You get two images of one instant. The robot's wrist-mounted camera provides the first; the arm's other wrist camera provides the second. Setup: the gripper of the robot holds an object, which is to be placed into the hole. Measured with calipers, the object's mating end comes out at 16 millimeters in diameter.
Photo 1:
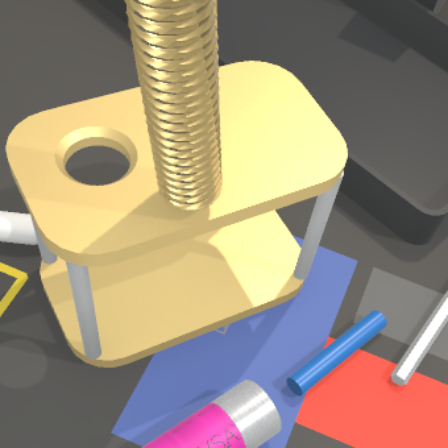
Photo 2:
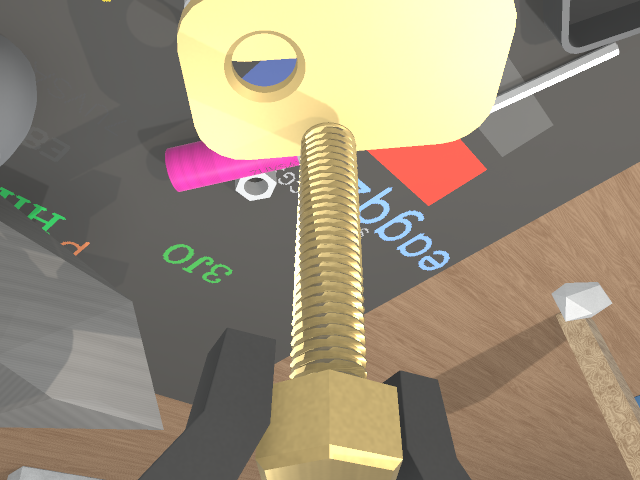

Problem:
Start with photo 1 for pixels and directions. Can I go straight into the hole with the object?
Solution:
No. Tilt the object's tail end 7° to the right and 4° away from the viewer, pivoting on its leading end. Move the object 2.3 cm to the left and 1.5 cm away from the viewer. Then push it straight in.
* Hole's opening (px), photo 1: (96, 155)
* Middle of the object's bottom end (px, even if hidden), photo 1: (190, 186)
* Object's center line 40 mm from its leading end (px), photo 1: (176, 49)
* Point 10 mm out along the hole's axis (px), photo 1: (93, 124)
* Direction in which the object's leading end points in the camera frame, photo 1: [0.00, 0.42, 0.91]
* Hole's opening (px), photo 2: (265, 68)
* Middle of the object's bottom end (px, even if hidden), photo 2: (328, 142)
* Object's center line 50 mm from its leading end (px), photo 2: (328, 288)
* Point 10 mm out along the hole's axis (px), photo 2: (267, 91)
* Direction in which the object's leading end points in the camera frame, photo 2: [0.00, -0.77, 0.64]
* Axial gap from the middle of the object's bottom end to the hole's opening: 0.5 cm
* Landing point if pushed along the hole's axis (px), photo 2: (326, 132)
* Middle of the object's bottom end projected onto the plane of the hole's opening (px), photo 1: (189, 199)
